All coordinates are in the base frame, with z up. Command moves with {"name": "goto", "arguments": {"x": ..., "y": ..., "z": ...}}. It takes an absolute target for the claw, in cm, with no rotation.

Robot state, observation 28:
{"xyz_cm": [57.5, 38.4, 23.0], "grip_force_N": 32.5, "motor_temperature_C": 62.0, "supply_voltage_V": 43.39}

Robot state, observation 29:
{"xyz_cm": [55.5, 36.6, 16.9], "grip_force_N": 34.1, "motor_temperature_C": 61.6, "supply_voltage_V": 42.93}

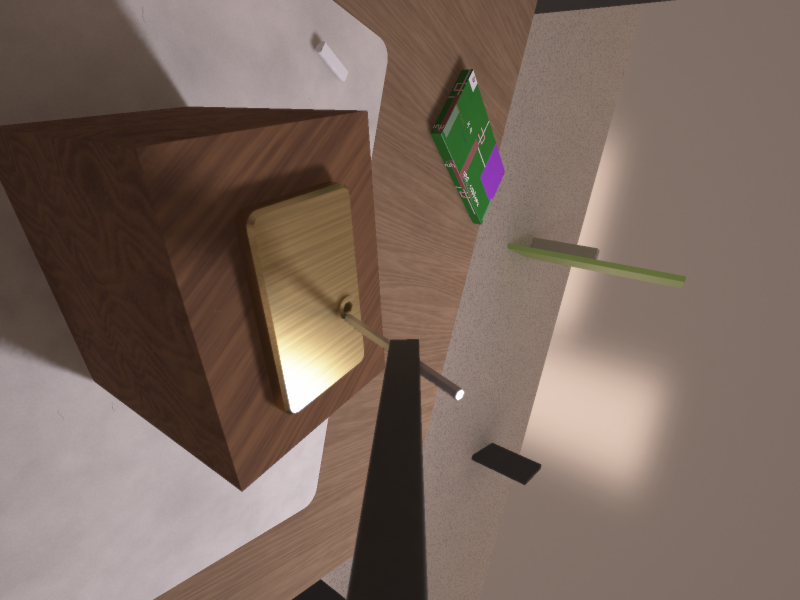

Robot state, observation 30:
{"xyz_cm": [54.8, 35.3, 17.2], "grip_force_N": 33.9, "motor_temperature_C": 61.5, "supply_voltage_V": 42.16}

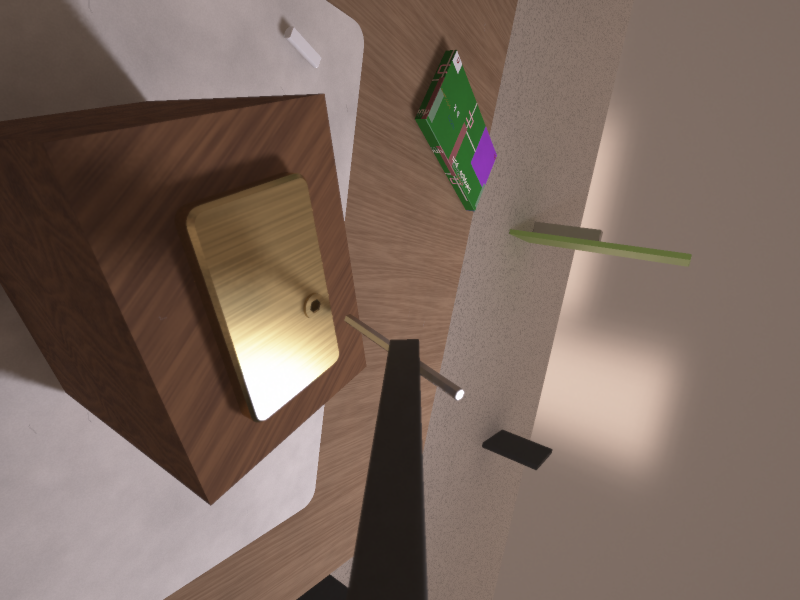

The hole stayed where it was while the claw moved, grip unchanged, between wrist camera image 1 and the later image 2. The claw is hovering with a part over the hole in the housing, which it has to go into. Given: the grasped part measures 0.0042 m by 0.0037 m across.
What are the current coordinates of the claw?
[54.8, 35.3, 17.2]
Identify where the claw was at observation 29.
[55.5, 36.6, 16.9]
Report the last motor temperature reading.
61.5 C
